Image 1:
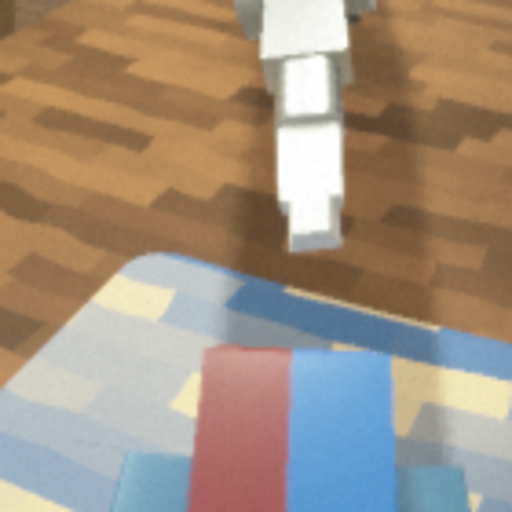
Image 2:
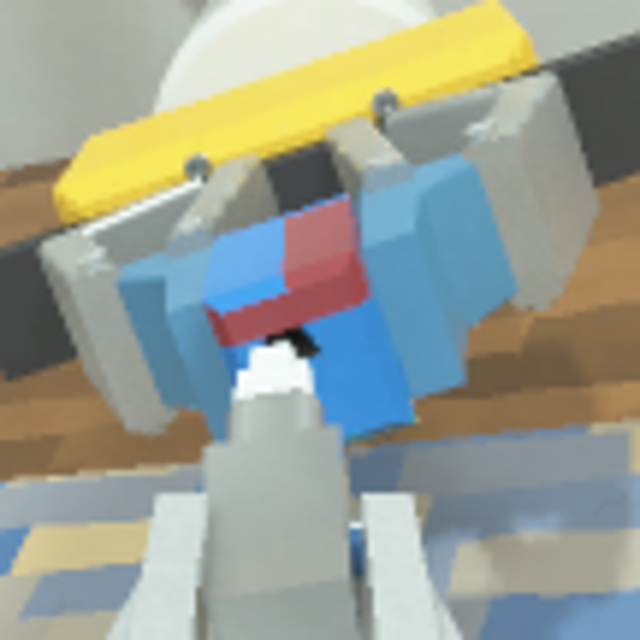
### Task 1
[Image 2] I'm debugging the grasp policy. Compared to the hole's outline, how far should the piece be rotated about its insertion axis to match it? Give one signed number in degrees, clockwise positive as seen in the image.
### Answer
-10°

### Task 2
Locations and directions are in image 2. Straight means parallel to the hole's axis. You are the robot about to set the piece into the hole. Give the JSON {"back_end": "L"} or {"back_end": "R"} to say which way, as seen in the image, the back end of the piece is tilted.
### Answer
{"back_end": "R"}

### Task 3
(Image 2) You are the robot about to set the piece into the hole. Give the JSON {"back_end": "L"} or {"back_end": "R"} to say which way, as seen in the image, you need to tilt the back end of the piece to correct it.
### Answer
{"back_end": "L"}

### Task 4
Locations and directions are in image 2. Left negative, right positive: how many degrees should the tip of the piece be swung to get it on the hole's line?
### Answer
2°

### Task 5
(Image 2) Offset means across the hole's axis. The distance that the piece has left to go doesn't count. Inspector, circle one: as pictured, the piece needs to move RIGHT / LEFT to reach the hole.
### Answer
Right

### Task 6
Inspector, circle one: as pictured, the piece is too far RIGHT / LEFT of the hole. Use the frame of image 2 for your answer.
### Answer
Left

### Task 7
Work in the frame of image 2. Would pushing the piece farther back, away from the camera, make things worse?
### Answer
No

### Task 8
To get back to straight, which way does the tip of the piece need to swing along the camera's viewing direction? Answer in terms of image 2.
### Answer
Toward the camera
